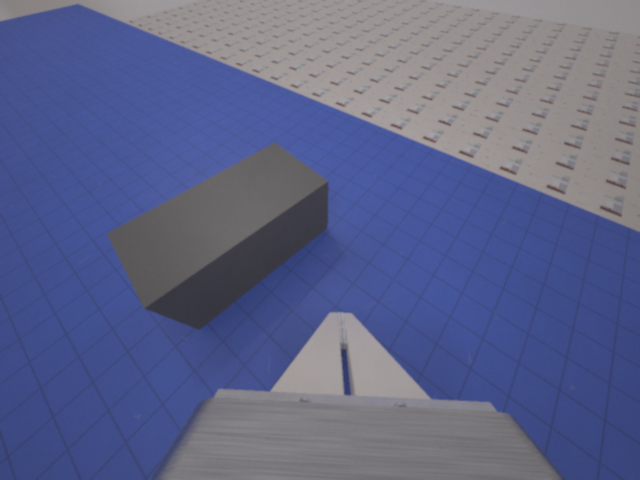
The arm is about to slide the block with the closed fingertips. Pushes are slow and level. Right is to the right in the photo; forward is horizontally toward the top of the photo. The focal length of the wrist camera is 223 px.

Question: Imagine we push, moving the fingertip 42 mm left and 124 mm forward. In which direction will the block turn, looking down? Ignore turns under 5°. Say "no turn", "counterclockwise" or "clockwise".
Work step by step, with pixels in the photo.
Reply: The push goes from (340, 315) to (293, 190).
In the photo, it goes mostly up.
The center of mass is at (239, 230). Projected to the push's height, it's at (248, 245).
The push's line passes right of the center of mass.
Pushing up, right of the center of mass, turns it counterclockwise.
Answer: counterclockwise
